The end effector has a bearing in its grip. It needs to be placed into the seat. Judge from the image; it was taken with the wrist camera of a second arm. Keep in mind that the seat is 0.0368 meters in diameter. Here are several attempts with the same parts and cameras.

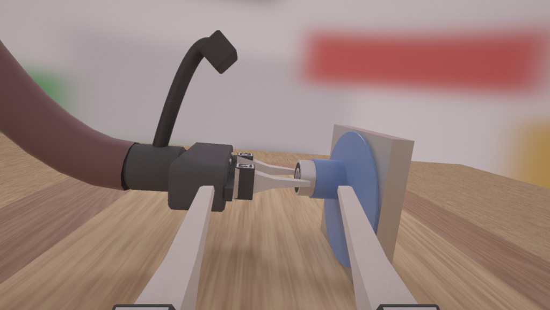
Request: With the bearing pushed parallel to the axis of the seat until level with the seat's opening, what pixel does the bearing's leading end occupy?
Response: (311, 178)

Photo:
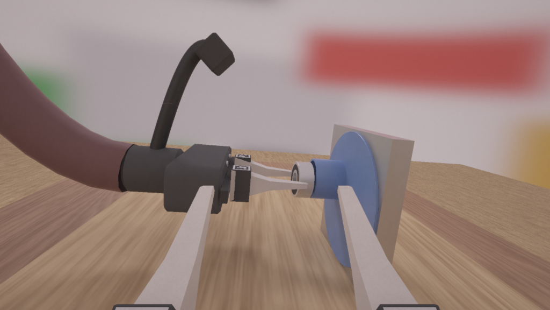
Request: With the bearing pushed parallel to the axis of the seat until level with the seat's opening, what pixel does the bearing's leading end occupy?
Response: (311, 180)

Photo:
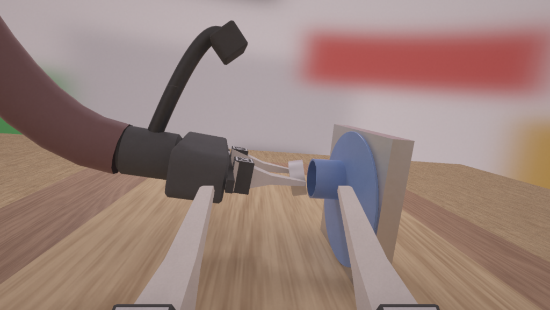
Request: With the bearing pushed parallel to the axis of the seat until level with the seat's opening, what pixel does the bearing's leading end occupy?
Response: (310, 177)

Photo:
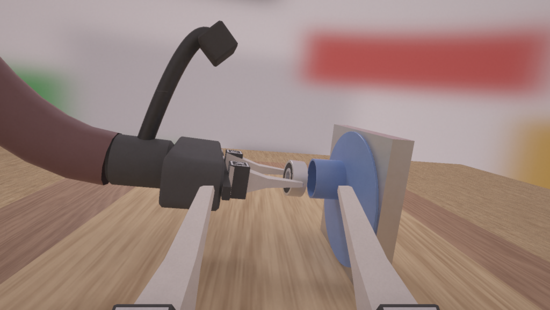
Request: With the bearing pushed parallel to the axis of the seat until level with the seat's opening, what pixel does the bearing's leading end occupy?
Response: (311, 179)

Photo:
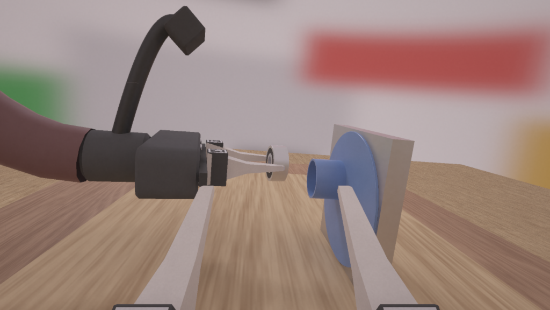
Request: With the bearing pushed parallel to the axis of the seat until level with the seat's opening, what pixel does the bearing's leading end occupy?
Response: (311, 165)

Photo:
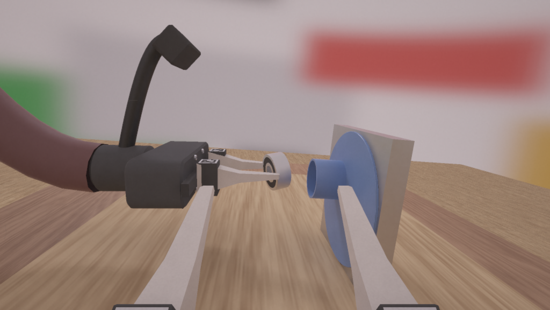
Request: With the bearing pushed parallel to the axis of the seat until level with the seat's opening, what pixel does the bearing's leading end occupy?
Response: (312, 171)

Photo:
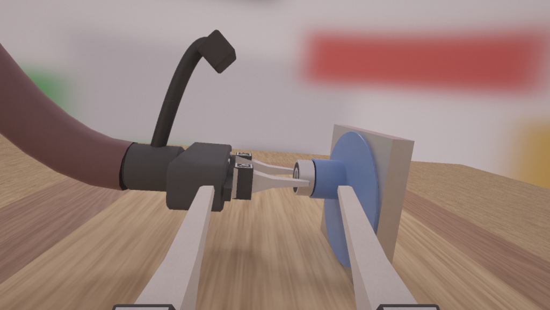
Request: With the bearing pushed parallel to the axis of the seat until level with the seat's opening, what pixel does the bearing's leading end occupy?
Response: (311, 178)

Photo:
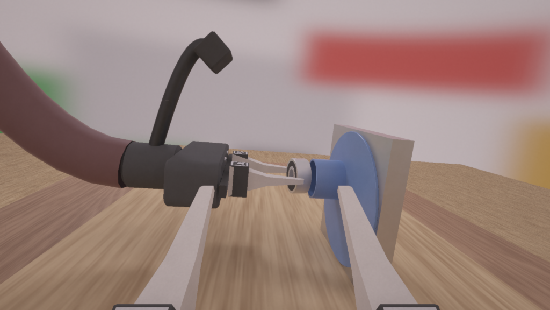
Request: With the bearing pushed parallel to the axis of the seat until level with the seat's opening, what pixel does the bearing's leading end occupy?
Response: (309, 176)
